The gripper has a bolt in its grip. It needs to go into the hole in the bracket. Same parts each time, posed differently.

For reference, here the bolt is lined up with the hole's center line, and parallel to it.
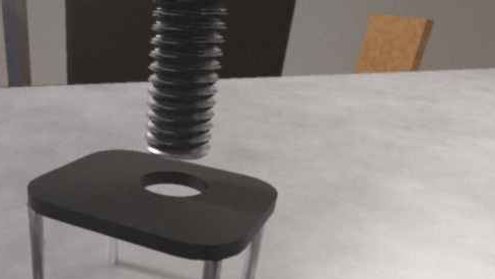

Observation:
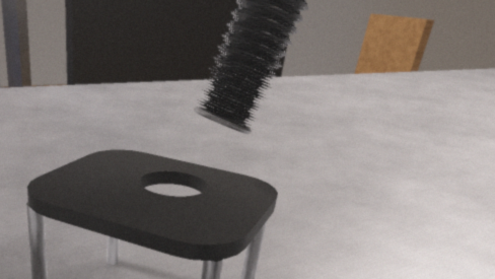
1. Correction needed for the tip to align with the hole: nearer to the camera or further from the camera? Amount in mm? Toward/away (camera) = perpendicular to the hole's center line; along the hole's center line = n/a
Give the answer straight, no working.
11.4 mm nearer
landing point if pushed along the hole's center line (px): (214, 174)
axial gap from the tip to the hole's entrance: 16.8 mm

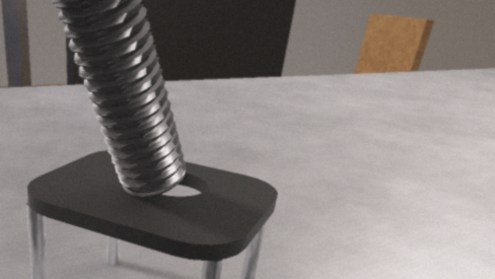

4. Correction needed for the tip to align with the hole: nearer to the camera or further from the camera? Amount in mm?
7.0 mm further
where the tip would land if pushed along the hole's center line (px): (153, 189)
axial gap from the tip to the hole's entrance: 3.9 mm

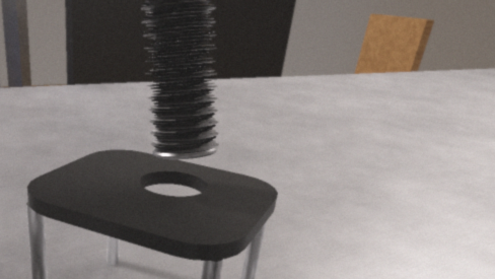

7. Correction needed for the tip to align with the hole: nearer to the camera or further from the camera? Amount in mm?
2.3 mm further
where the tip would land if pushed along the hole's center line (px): (181, 186)
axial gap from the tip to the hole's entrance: 10.4 mm

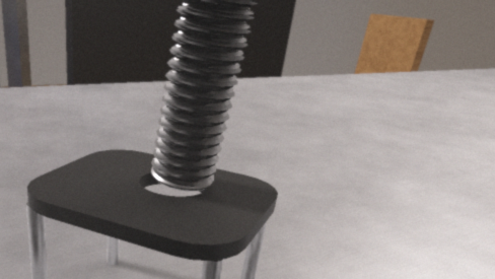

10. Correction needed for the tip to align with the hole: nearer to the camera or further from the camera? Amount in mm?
0.6 mm nearer
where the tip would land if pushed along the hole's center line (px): (180, 183)
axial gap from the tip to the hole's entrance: 1.8 mm

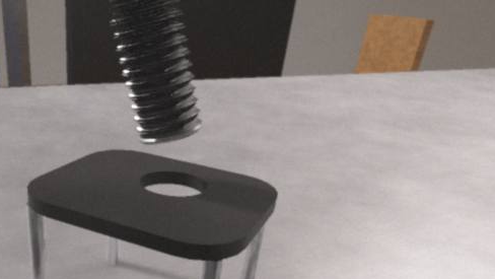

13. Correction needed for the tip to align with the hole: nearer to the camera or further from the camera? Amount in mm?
2.1 mm nearer
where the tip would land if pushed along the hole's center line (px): (166, 179)
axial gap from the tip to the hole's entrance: 14.2 mm

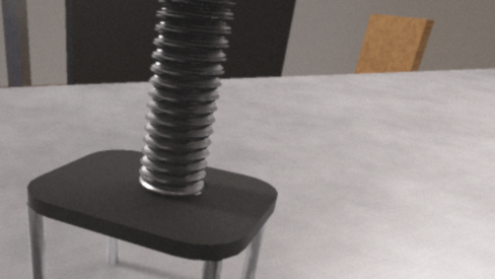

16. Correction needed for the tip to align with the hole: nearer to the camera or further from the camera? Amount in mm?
3.5 mm further
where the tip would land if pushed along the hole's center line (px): (170, 186)
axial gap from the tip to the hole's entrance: 0.6 mm
